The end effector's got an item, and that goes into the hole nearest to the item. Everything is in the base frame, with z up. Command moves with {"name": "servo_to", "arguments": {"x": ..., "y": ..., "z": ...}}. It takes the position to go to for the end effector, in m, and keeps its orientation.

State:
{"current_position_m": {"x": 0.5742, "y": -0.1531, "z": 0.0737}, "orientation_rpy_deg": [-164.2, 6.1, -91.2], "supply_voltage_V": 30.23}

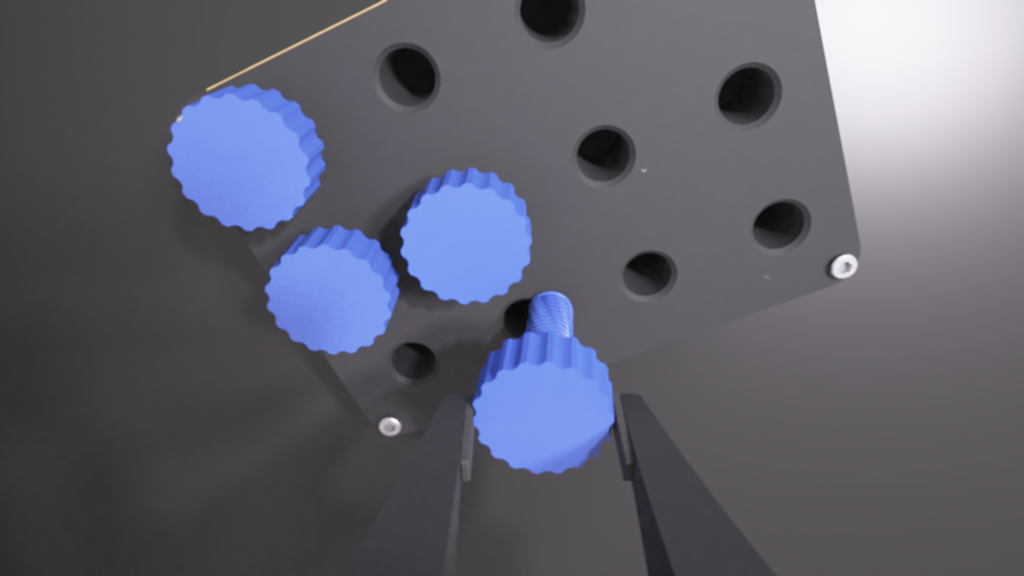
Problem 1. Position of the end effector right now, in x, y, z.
{"x": 0.5742, "y": -0.1531, "z": 0.0737}

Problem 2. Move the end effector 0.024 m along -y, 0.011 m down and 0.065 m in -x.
{"name": "servo_to", "arguments": {"x": 0.5092, "y": -0.1771, "z": 0.0627}}
